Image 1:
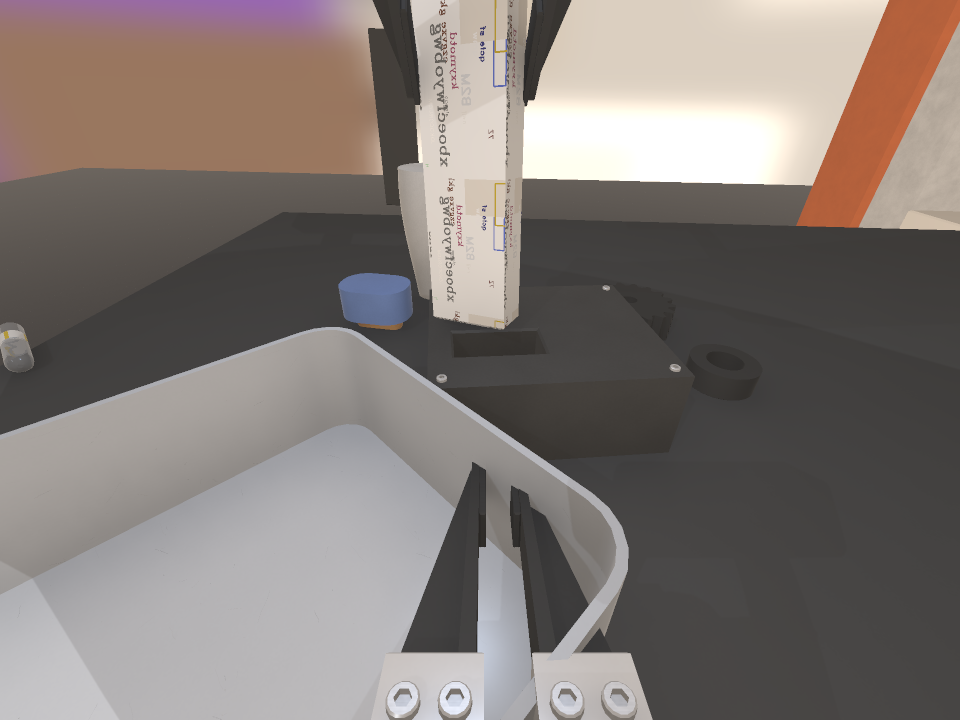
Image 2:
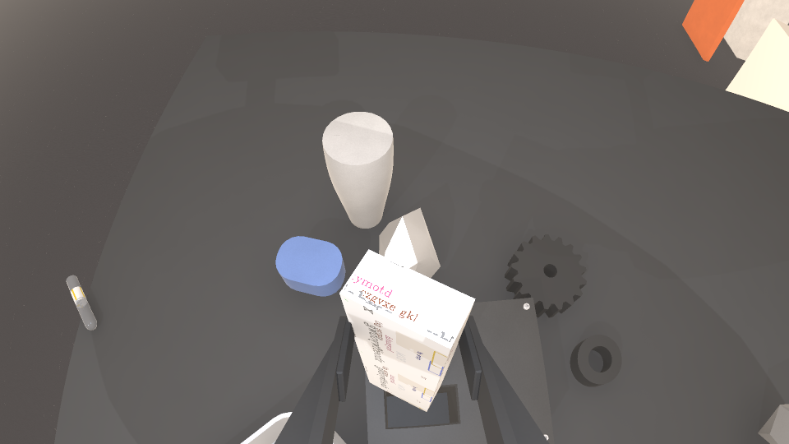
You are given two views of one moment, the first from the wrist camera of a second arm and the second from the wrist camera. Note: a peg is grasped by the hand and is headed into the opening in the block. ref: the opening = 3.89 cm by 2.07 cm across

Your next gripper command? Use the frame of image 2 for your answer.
Swing the peg's back end 5° toward the bottom of the picture, pivoting on its tip. Twist it 32° anticlockwise, as seen from its back end. Move the peg 9.3 mm to the right and 12.0 mm toward the bottom of the picture. Then guide it straight in.
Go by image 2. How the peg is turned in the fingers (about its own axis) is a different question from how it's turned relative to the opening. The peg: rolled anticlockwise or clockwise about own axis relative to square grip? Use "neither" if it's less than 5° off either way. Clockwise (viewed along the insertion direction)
clockwise
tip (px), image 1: x=476, y=318
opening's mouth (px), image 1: x=498, y=341
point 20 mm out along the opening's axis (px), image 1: x=499, y=299
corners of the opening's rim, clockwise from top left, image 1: x=452, y=331, x=537, y=328, x=547, y=352, x=454, y=356
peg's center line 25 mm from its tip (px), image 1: x=474, y=263
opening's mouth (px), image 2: x=422, y=406
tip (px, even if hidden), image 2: x=405, y=384
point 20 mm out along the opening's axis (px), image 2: x=424, y=404
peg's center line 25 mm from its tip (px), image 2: x=405, y=374
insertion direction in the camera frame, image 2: [0.00, 0.48, 0.88]
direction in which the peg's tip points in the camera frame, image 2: [0.02, 0.56, 0.83]
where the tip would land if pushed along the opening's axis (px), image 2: x=404, y=385
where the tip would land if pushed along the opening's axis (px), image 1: x=475, y=328
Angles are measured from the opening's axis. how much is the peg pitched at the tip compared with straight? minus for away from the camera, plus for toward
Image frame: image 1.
+5°
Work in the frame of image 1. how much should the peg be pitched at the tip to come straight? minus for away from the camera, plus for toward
-5°
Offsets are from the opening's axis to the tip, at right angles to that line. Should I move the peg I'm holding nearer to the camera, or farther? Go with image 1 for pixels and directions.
I should move it nearer.
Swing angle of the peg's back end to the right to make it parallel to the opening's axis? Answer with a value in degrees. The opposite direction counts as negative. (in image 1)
2
